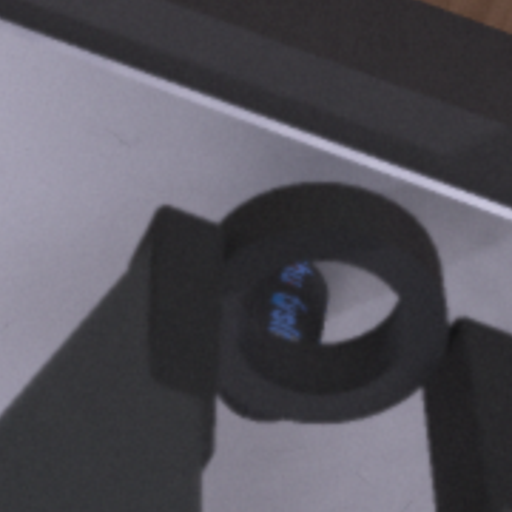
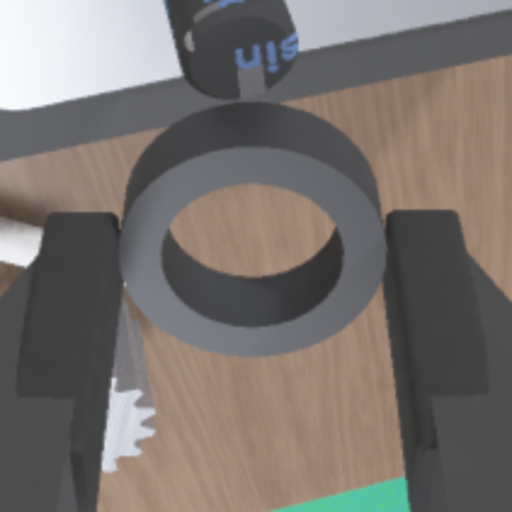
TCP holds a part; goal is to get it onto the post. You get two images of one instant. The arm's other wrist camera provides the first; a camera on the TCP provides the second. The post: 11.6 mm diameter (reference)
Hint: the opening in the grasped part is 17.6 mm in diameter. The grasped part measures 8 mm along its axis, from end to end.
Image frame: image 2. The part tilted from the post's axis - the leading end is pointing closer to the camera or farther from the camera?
farther

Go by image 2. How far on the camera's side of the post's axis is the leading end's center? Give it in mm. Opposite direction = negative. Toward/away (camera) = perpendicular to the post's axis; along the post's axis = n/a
-15.9

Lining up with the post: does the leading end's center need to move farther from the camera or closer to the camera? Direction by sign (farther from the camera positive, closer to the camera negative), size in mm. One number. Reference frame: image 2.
-15.9

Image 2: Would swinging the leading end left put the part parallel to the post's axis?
yes

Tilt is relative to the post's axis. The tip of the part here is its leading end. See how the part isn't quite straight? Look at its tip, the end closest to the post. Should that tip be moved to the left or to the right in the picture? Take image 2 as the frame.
Left

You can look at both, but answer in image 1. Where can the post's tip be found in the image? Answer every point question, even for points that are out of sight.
[261, 380]

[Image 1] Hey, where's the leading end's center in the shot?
[318, 279]

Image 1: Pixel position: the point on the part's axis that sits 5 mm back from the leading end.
[319, 310]

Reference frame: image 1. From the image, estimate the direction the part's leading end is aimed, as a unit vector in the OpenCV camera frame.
[0.05, -0.50, 0.86]

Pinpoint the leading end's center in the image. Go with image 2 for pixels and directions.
[252, 209]

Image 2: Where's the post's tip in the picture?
[241, 58]

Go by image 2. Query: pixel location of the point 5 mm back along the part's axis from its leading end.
[252, 239]

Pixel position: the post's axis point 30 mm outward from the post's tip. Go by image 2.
[314, 299]

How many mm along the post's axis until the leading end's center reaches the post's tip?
4.2 mm

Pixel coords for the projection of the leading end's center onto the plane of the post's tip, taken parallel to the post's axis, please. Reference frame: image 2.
[244, 180]

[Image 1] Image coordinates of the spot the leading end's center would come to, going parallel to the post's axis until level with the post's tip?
[321, 262]

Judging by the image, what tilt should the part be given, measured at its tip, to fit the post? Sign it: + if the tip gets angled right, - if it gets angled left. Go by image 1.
8°

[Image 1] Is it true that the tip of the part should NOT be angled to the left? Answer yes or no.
yes
